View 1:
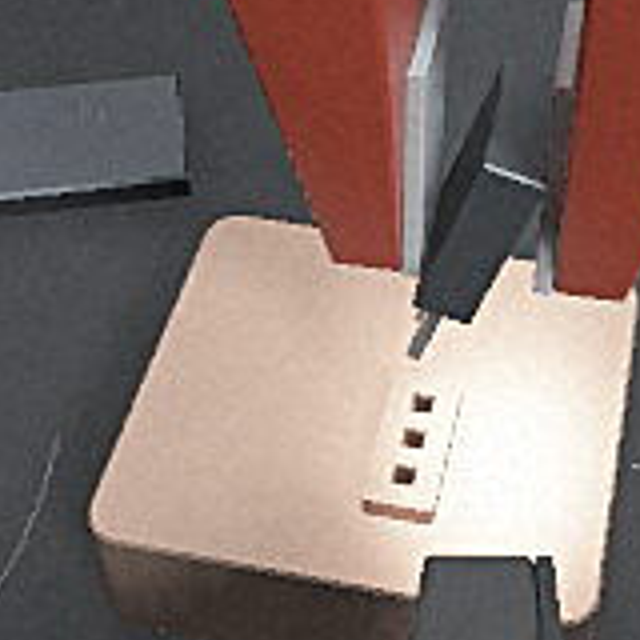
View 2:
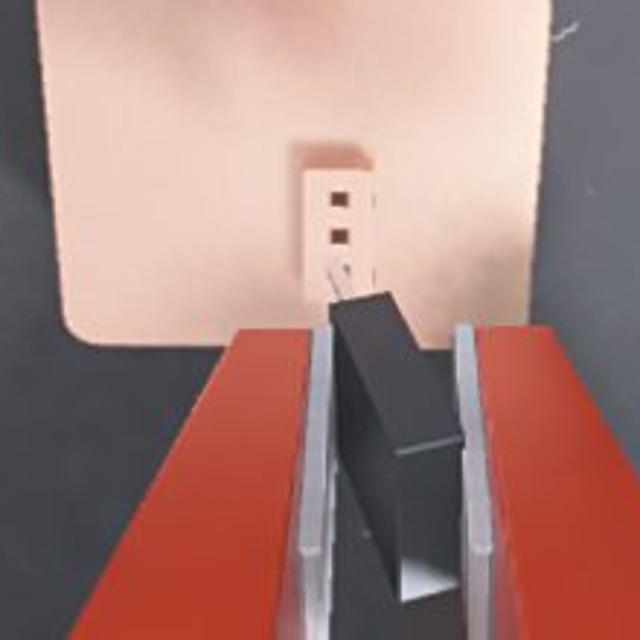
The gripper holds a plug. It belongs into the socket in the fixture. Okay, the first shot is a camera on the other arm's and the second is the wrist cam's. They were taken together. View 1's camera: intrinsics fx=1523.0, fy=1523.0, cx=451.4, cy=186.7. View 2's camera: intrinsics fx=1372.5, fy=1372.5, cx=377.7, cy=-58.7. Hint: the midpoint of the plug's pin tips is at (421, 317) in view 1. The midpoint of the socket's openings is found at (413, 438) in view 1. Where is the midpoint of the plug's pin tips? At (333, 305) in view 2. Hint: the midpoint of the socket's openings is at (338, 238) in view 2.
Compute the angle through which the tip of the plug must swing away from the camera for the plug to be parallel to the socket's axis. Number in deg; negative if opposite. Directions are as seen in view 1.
-1
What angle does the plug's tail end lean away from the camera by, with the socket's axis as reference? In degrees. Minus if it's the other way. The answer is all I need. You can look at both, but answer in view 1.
-1
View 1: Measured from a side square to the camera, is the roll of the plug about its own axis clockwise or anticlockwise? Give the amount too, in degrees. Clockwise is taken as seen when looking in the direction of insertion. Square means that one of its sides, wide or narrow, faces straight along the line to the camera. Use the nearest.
11° anticlockwise
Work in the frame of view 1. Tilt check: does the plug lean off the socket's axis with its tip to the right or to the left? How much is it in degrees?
17° left
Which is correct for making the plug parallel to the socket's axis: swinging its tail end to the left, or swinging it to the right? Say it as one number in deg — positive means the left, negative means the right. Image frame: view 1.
+17
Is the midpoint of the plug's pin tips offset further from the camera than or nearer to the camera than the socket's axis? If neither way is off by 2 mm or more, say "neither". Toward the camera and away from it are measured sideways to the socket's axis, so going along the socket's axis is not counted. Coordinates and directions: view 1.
Further
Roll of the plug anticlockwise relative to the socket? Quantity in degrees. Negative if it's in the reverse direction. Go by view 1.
+2
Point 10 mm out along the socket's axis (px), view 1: (414, 383)
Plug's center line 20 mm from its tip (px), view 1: (485, 195)
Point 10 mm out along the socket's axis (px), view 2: (335, 292)
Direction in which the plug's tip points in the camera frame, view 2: [-0.30, -0.35, 0.89]
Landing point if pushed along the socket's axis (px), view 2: (338, 212)
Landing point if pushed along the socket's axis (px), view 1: (419, 413)
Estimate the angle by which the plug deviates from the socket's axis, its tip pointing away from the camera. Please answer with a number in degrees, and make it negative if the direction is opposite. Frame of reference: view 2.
+2
